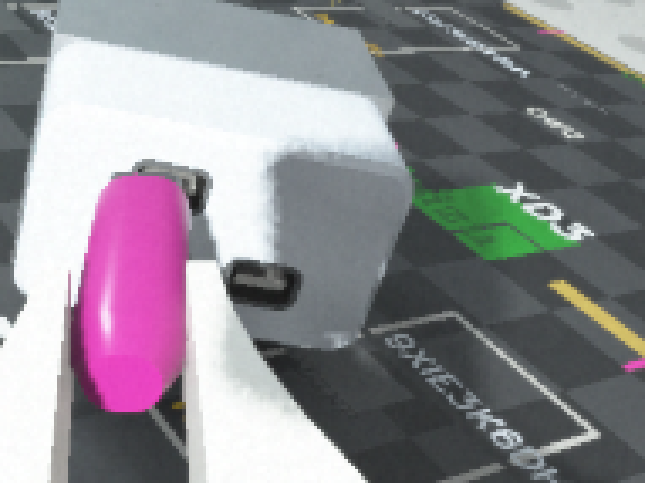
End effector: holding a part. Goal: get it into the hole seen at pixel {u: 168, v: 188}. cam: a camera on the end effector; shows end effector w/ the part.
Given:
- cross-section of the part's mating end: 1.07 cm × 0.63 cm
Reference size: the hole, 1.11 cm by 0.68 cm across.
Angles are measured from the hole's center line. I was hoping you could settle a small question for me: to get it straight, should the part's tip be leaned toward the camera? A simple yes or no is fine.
Yes
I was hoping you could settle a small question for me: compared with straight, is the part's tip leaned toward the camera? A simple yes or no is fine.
No
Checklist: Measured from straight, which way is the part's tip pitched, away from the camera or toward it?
The tip is pitched 3° away from the camera.
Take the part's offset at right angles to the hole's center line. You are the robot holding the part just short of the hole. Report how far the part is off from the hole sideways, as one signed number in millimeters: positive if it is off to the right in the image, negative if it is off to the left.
-3.7 mm
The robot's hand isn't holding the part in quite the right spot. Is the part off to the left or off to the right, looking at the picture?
It's off to the left.
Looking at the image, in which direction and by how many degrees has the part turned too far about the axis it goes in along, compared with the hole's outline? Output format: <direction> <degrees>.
counterclockwise 12
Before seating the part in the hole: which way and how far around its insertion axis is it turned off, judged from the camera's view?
counterclockwise 12°
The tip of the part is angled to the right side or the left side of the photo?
It is angled to the right side.
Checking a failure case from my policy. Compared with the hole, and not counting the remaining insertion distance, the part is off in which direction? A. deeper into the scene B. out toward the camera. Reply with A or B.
B
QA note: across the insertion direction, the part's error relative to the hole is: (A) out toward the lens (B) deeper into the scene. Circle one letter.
A
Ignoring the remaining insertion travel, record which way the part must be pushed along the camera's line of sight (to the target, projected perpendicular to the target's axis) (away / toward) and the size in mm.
Away, 4.9 mm
